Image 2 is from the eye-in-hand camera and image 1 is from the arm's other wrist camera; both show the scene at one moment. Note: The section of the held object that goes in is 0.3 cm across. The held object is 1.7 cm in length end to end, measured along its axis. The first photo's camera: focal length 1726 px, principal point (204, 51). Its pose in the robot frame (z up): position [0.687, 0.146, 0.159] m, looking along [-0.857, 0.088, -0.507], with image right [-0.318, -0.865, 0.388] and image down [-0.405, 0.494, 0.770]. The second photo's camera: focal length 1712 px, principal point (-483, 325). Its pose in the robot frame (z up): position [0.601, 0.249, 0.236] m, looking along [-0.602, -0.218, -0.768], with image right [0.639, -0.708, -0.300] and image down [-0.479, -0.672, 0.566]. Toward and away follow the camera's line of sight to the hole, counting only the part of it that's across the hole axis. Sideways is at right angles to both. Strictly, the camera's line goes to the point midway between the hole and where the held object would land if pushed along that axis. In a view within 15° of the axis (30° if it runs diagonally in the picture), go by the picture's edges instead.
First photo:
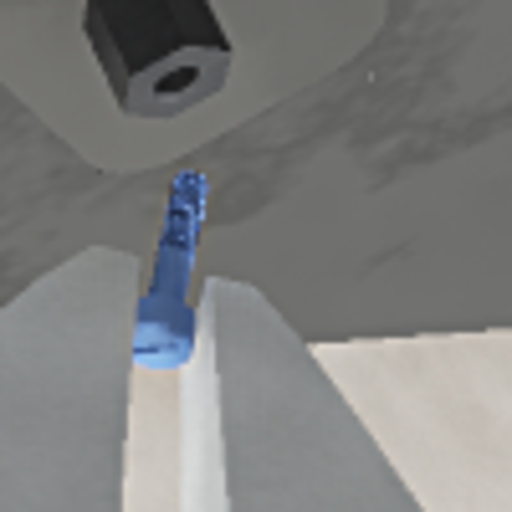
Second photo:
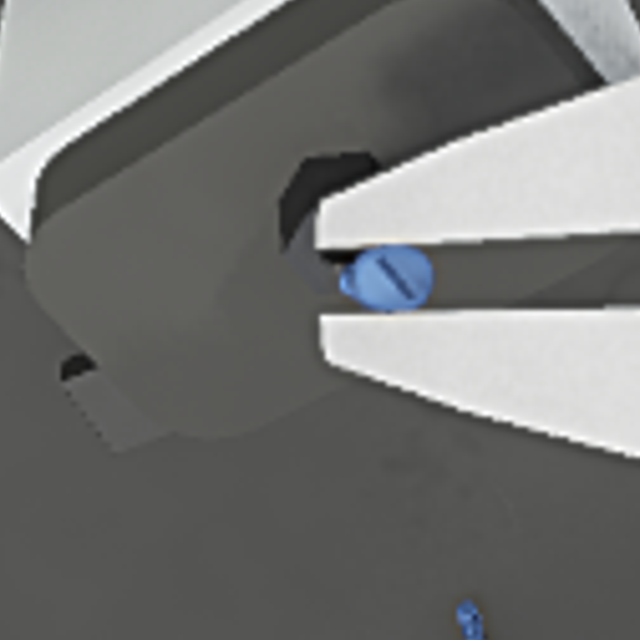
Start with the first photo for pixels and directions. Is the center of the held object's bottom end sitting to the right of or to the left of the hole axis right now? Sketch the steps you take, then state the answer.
Tip at (190, 182), hole at (178, 83)
Gap along the axis ≈ 10.0 mm
Pushed straight in, it lands at (146, 89)
Its miss has a component of 31.3 px to the left
Scale that way ≈ 11.48 px/mm
Offset = 31.3 / 11.48 = 2.7 mm
Answer: left
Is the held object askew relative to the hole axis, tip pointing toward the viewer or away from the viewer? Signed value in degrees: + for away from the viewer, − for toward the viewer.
21
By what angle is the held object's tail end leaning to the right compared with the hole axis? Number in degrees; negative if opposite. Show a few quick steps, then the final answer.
Tip at (190, 182)
10 mm back along its center line: (171, 274)
If it were straight, that would be at (237, 282)
The difference has a component of 56.1 px to the left
At about 12.47 px/mm, that's 56.1 / 12.47 = 4.5 mm
Its tail end leans asin(4.5 / 10) = 27° that way, so its tip points to the right
Answer: -27
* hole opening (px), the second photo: (346, 250)
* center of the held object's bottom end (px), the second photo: (356, 280)
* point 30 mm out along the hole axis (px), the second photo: (372, 445)
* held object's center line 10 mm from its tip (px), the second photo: (378, 279)
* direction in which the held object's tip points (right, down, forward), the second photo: [0.29, -0.02, 0.96]
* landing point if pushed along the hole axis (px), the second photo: (348, 222)
